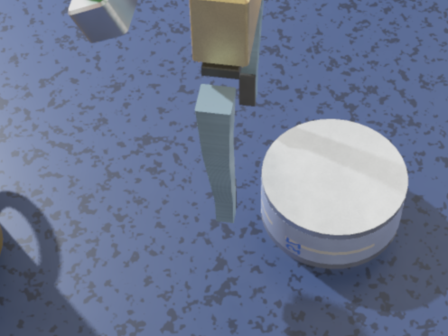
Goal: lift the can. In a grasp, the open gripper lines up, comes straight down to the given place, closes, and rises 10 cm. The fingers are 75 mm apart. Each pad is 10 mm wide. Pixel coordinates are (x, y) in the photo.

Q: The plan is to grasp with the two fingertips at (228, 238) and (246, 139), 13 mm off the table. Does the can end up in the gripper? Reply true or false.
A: false
